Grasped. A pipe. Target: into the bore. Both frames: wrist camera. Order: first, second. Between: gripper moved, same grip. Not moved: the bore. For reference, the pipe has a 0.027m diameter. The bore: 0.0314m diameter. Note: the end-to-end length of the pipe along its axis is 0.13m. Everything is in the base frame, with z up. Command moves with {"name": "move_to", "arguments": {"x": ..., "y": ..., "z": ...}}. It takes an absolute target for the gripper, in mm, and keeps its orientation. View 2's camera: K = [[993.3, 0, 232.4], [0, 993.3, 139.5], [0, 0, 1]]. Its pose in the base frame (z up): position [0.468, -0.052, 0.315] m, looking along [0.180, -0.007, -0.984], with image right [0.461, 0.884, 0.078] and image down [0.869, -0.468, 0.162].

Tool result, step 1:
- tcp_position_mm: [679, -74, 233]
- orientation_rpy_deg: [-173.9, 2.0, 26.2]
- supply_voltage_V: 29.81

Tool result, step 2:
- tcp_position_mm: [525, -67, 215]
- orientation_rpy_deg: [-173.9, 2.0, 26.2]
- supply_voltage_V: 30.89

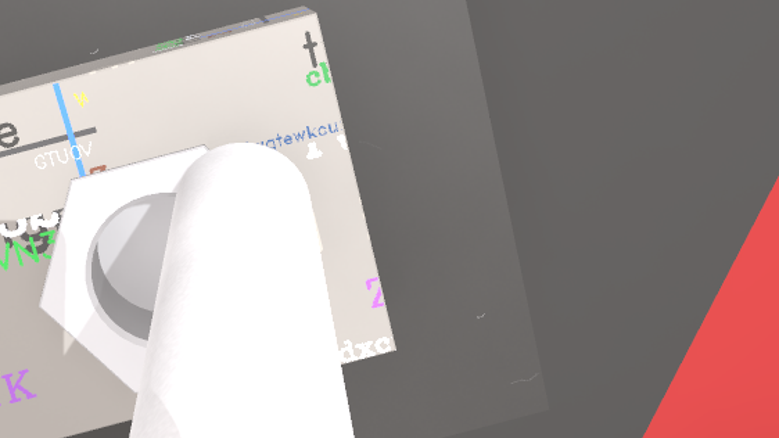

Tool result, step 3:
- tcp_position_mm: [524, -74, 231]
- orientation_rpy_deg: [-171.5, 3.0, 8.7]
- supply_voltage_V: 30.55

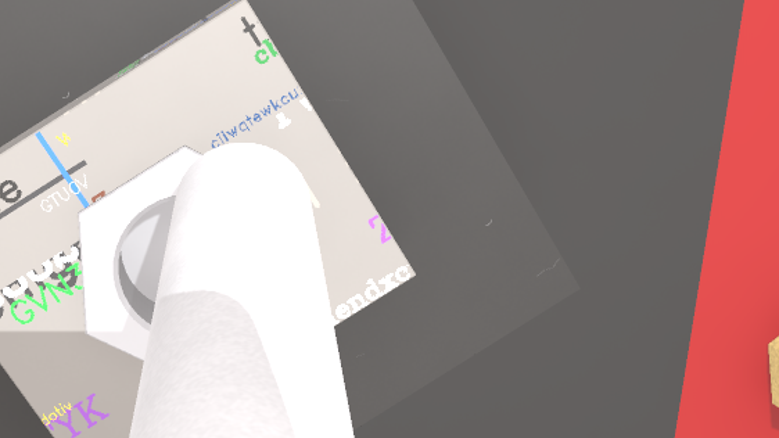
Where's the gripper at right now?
[524, -74, 231]
